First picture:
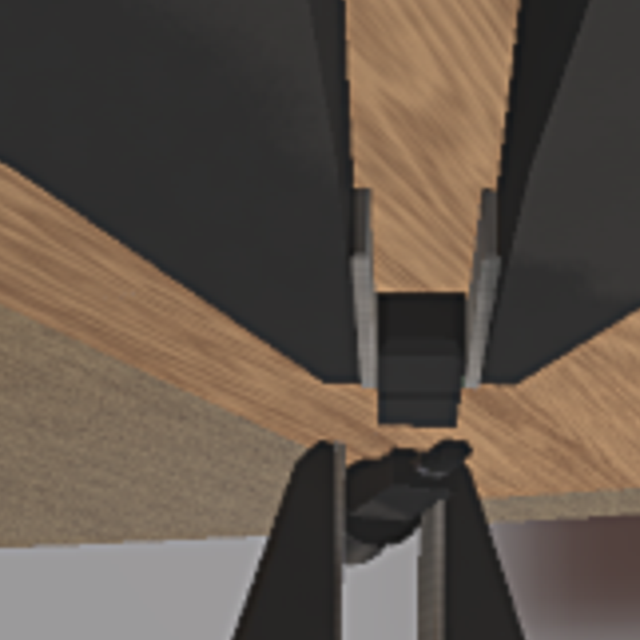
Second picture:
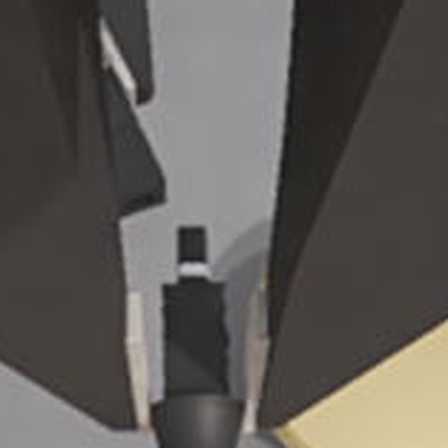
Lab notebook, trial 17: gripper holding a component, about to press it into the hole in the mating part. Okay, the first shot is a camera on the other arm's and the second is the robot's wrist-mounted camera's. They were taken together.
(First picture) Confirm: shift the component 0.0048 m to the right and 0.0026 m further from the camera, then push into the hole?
No. That move goes the wrong way. Tilt the component's back end 20° to the right and 3° further from the camera, pivoting on its leading end. Move the component 0.0048 m to the left and 0.0026 m further from the camera. Then guide it straight in.
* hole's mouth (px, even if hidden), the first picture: (417, 399)
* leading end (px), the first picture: (456, 448)
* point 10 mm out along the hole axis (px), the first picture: (416, 426)
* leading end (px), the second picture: (191, 229)
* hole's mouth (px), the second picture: (140, 202)
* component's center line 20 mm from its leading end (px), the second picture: (195, 363)
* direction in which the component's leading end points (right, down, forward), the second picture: [-0.02, -0.95, 0.31]
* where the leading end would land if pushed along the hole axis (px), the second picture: (169, 181)
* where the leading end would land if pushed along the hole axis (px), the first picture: (459, 427)
